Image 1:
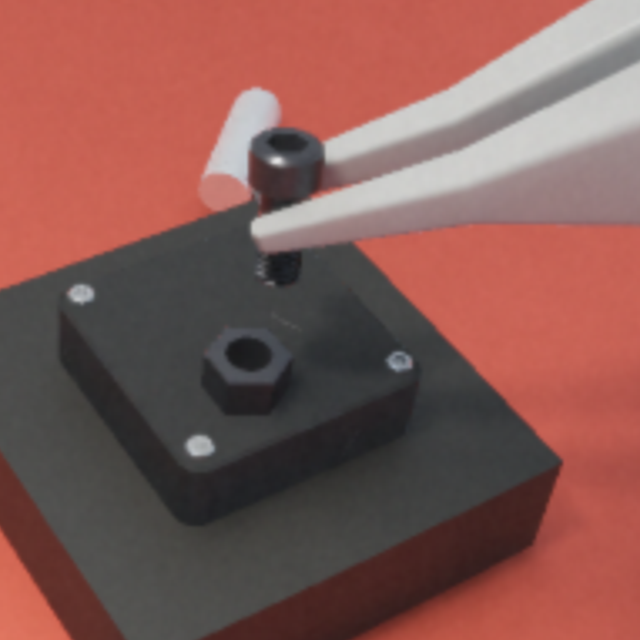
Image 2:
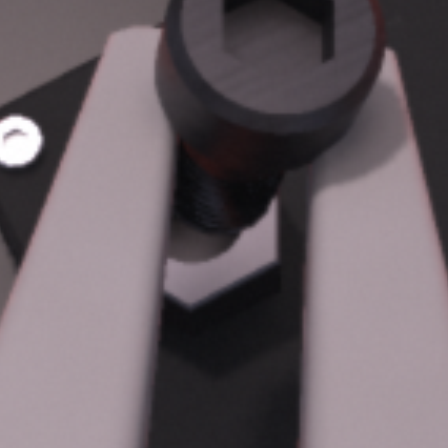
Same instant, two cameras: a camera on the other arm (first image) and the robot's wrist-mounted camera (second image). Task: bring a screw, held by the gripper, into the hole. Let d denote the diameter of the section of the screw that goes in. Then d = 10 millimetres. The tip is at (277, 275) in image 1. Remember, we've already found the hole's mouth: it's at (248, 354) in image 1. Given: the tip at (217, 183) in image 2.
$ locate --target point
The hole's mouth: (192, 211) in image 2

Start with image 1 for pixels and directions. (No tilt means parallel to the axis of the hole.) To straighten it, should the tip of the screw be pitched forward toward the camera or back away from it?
The tip should be pitched back away from the camera.
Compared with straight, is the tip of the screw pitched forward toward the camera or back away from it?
The tip is pitched forward toward the camera.
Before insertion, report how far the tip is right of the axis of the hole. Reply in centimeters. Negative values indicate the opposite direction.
0.4
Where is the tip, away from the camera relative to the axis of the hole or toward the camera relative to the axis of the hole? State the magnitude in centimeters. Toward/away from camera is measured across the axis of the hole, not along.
away, 0.4 cm
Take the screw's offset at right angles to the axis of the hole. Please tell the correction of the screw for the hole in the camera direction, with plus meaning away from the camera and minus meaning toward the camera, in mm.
-4 mm
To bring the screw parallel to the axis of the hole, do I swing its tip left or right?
left
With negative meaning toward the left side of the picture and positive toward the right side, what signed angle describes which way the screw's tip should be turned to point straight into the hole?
-2°
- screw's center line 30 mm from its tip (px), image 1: (286, 152)
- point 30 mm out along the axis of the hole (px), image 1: (260, 252)
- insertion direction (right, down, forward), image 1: [-0.03, 0.69, 0.72]
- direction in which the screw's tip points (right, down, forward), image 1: [-0.01, 0.80, 0.61]
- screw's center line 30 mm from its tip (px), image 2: (273, 37)
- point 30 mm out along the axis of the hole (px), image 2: (177, 95)
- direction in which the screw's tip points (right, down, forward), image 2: [-0.04, 0.37, 0.93]
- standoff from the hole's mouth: 2.1 cm
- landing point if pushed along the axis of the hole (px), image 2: (222, 255)
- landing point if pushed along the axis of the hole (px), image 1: (268, 344)
